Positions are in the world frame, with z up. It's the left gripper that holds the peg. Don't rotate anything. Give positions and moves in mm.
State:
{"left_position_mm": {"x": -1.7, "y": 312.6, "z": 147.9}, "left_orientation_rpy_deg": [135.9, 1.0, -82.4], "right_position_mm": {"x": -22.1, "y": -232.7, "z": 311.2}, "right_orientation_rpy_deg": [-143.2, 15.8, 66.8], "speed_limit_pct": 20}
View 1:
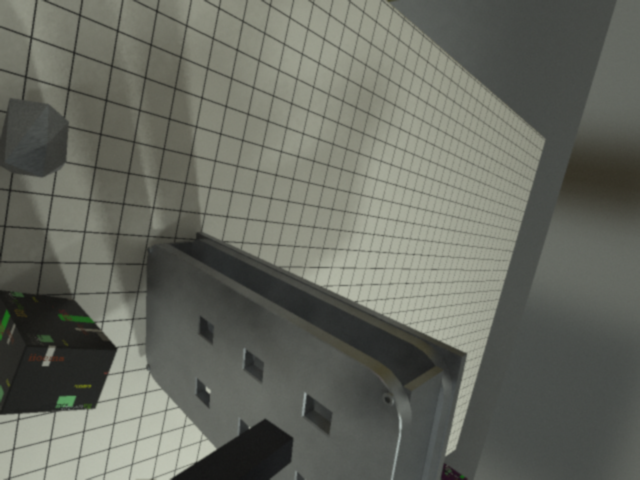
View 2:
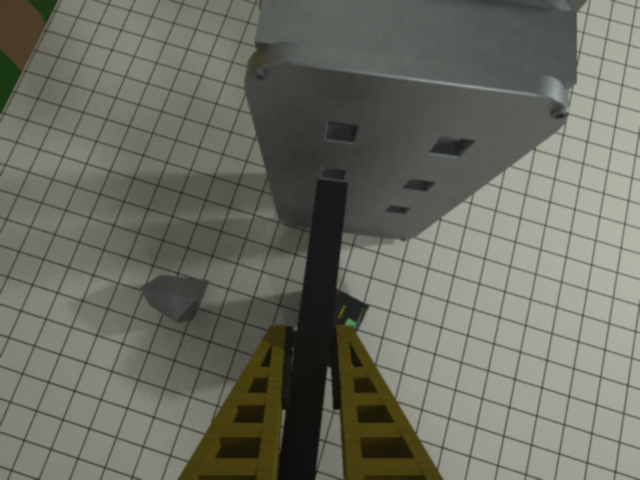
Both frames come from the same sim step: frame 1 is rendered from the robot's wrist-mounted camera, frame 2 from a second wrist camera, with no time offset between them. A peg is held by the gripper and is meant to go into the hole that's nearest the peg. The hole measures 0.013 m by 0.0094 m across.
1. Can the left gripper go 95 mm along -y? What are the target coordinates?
{"x": -1.7, "y": 217.6, "z": 147.9}
